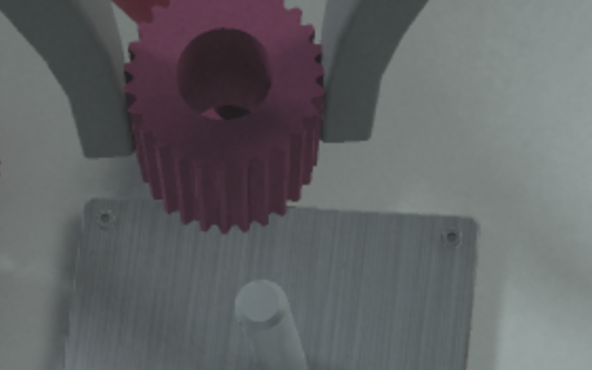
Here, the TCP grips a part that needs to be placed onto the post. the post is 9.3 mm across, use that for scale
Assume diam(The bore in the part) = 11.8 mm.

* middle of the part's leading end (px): [227, 146]

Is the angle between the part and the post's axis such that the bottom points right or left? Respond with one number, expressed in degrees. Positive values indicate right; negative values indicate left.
-7
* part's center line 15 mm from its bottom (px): [225, 94]
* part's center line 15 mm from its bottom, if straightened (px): [210, 94]
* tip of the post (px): [260, 302]

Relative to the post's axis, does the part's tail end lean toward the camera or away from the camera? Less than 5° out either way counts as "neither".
neither

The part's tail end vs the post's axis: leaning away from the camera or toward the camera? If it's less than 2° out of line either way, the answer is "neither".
toward
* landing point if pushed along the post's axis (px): [277, 298]
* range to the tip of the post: 26.5 cm
